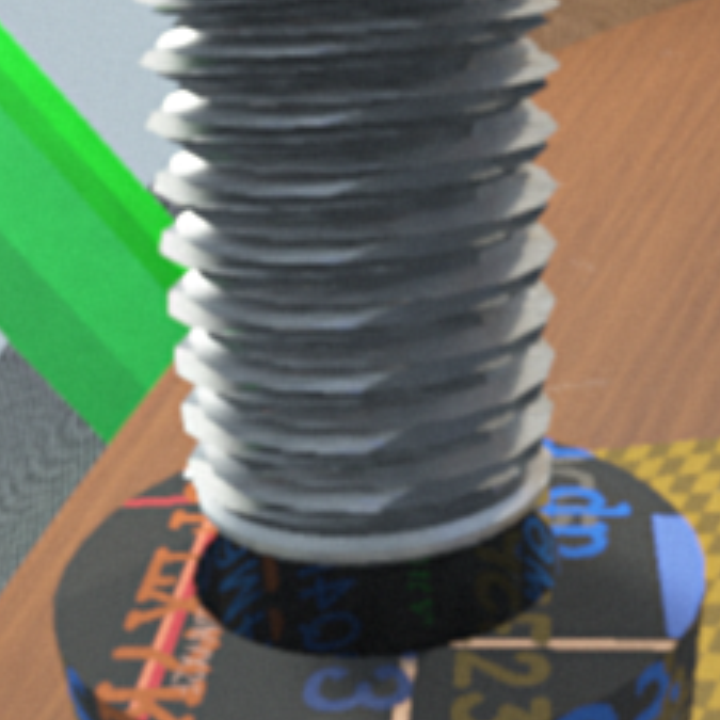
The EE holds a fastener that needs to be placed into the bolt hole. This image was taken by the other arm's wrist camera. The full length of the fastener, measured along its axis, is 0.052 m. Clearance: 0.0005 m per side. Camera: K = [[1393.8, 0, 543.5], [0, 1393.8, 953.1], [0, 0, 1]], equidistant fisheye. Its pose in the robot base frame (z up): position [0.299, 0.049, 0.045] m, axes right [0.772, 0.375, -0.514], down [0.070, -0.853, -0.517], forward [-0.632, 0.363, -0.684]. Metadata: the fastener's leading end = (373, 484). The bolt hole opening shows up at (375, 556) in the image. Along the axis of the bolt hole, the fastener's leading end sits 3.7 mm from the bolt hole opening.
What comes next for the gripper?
It's lined up and straight, so push it straight in.
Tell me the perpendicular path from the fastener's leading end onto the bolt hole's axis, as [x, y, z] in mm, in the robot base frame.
[-0.1, 0.0, 0.1]
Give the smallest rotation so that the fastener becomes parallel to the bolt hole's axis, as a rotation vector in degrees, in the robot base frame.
[0, 0, 0]
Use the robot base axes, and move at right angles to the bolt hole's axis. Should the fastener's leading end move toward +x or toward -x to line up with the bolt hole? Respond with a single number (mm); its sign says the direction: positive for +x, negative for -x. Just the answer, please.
0
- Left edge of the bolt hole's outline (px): (192, 573)
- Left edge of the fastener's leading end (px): (210, 498)
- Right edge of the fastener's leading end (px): (536, 474)
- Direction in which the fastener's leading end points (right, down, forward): [-0.01, 0.69, 0.72]
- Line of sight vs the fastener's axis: 63 deg
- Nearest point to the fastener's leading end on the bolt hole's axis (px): (371, 484)
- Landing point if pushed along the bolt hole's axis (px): (378, 556)
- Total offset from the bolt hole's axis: 0 mm
